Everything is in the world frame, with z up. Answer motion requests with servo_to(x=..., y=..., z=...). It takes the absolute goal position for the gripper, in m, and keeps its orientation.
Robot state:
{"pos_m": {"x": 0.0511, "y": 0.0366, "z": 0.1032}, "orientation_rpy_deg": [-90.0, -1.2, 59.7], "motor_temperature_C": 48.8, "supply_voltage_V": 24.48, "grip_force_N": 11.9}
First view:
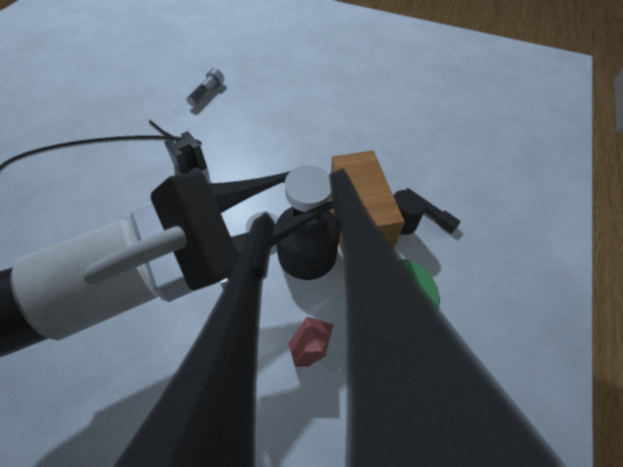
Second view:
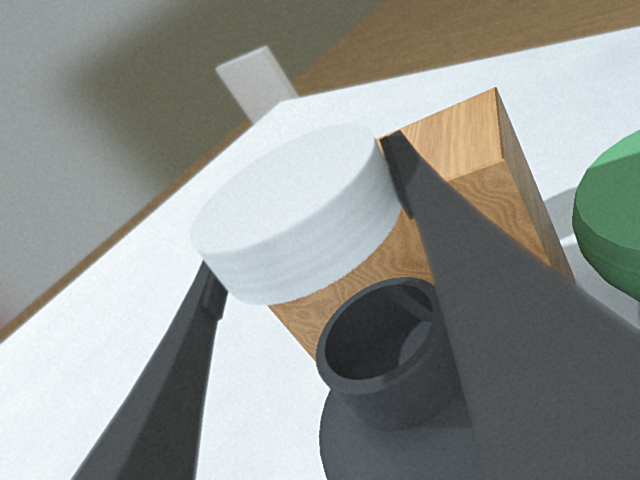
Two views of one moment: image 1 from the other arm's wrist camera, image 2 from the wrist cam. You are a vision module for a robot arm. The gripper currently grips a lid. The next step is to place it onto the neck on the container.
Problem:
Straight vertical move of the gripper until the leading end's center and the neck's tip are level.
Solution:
servo_to(x=0.0511, y=0.0366, z=0.0740)
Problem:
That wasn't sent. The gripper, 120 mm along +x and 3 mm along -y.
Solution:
servo_to(x=0.1711, y=0.0336, z=0.1032)
